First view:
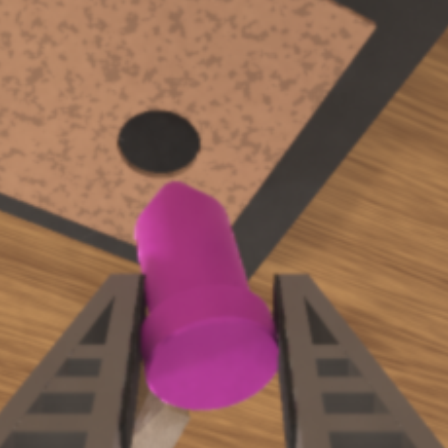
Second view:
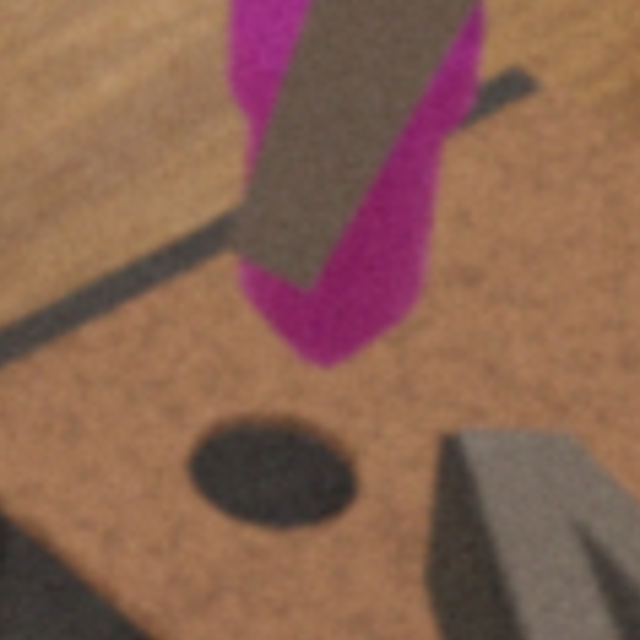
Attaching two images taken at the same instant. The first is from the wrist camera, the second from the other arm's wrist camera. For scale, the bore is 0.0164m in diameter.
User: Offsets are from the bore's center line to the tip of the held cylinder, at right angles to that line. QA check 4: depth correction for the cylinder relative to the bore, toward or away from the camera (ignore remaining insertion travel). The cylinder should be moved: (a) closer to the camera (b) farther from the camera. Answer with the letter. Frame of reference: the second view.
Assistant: b

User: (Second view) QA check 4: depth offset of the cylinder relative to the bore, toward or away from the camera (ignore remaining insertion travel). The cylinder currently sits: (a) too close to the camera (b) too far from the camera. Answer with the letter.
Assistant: a

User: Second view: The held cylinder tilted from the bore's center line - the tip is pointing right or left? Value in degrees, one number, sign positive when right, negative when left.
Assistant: +2

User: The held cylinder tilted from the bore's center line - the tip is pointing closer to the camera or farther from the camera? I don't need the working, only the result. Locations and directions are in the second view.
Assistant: farther

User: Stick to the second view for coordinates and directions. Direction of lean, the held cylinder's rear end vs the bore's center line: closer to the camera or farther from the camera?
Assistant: closer
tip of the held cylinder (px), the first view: (174, 193)
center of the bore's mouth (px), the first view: (159, 145)
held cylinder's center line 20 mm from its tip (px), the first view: (191, 269)
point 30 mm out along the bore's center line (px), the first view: (151, 247)
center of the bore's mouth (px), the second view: (273, 469)
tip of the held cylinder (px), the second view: (323, 344)
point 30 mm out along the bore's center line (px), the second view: (313, 216)
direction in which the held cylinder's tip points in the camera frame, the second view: [0.04, 0.64, 0.76]
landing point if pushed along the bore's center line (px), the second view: (296, 504)
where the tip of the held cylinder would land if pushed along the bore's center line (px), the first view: (177, 130)

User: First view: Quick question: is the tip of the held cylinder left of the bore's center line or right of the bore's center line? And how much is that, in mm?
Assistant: 3.3 mm right

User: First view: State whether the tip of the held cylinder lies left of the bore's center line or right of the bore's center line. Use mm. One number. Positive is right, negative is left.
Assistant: +3.3

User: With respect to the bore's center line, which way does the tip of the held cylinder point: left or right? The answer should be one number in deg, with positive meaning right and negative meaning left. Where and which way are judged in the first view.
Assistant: -10

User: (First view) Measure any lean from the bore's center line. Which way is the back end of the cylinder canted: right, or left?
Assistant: It's canted right.
